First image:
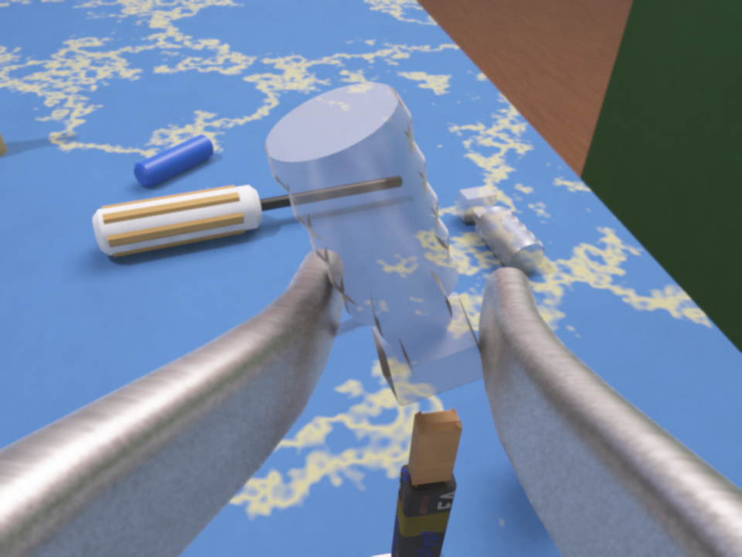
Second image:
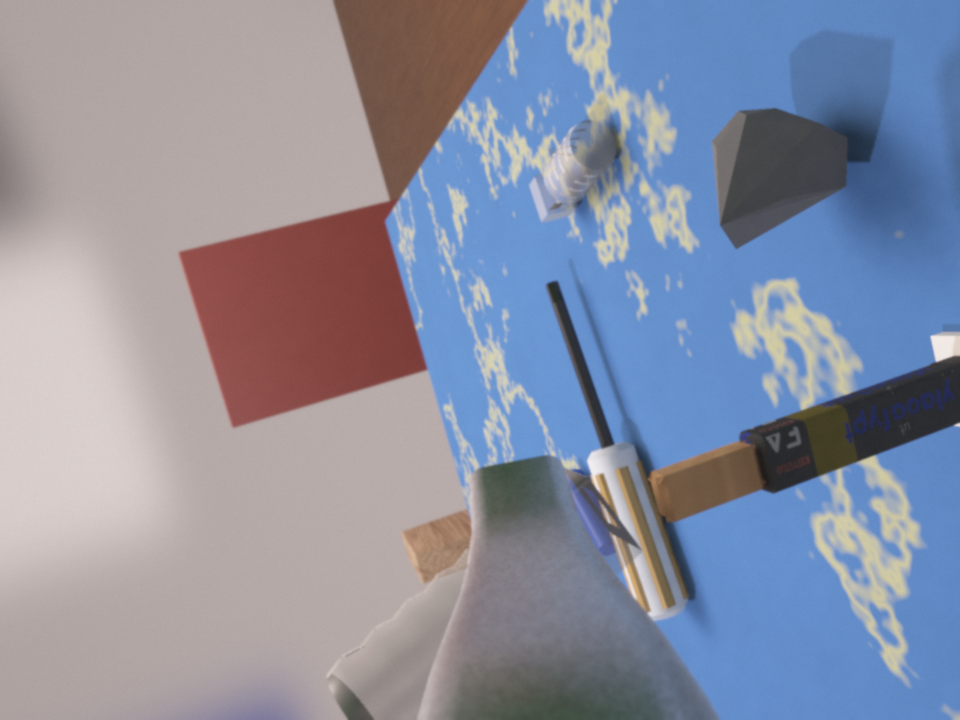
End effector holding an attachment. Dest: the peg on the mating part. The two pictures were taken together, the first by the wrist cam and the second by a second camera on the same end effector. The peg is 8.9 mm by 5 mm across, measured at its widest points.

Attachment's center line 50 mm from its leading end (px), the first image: [349, 164]
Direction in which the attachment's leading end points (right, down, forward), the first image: [0.32, 0.68, 0.66]
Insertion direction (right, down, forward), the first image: [-0.03, 0.77, 0.63]
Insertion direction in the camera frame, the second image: [0.93, -0.28, 0.22]
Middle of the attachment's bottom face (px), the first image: [434, 363]
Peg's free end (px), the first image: [438, 417]
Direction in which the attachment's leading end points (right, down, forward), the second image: [0.77, -0.61, 0.20]
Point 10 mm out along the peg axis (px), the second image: [609, 516]
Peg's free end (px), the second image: [657, 498]
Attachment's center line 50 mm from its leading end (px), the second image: [395, 688]
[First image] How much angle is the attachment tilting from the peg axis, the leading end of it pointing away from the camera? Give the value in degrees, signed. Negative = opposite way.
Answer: 10
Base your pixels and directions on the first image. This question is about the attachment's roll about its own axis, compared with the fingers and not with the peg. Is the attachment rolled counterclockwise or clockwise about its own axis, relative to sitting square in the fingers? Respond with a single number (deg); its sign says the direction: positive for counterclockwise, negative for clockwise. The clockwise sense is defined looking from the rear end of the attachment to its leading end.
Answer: 18
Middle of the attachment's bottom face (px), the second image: [600, 507]
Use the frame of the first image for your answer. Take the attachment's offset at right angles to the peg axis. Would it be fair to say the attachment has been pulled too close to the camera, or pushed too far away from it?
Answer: pushed
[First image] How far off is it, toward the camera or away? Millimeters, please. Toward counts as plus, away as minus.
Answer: -6 mm
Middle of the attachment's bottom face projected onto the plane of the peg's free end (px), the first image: [430, 392]
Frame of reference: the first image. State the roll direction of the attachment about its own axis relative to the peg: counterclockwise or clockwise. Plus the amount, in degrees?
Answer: 0°
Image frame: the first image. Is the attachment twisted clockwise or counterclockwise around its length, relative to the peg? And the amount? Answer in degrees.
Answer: 0°
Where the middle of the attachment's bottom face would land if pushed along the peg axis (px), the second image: [642, 492]
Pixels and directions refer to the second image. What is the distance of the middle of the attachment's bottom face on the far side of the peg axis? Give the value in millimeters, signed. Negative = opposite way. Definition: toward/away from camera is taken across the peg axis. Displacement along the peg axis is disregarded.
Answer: 6
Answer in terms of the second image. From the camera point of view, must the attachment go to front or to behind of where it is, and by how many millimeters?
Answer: To front, 6 mm
